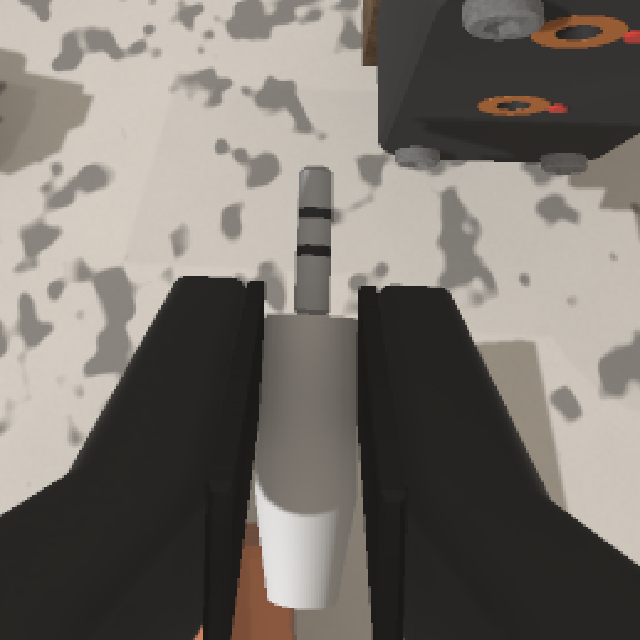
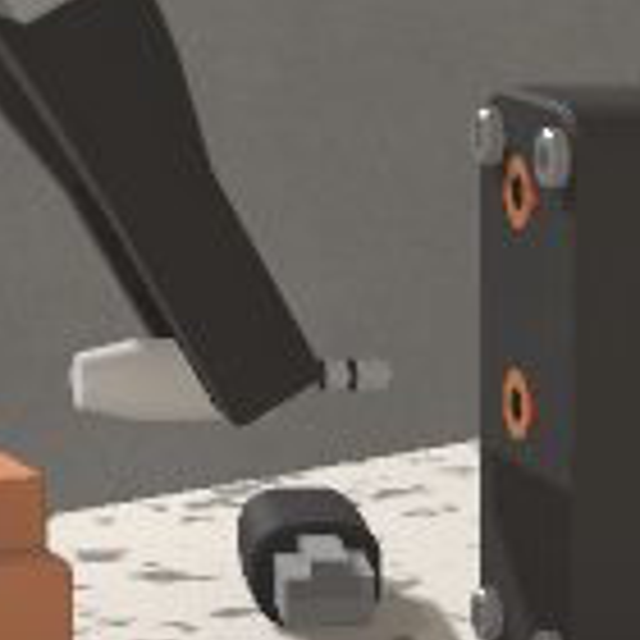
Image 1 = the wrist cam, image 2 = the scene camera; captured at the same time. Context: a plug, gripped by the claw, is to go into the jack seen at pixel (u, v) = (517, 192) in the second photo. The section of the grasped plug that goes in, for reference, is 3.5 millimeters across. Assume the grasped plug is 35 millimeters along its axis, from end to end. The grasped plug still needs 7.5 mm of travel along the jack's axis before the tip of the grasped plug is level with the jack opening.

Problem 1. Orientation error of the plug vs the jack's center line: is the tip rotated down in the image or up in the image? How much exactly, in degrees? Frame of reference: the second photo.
down, 1°
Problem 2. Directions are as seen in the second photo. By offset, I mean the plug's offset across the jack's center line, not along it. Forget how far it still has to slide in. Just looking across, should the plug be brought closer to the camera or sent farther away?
closer
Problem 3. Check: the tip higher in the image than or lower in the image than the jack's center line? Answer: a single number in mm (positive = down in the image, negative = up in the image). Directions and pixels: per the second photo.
19.1
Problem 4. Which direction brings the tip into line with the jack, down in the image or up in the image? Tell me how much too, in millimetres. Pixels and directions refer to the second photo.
up, 19.1 mm
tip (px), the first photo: [316, 168]
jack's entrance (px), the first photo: [578, 32]
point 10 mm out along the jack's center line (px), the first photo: [596, 155]
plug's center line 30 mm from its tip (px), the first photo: [304, 524]
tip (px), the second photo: [389, 374]
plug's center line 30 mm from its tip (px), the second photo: [122, 380]
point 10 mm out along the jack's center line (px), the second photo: [427, 194]
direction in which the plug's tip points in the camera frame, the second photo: [0.90, -0.06, 0.42]
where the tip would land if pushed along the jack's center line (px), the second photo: [453, 371]
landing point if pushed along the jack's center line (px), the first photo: [318, 98]
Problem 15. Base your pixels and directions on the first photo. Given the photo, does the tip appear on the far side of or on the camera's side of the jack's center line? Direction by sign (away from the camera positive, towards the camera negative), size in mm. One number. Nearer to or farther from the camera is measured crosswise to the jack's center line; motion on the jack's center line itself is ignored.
19.4
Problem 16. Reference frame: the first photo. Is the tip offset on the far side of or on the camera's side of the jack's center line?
far side
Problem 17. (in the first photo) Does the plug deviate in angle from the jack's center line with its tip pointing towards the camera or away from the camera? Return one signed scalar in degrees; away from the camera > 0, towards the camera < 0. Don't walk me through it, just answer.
1
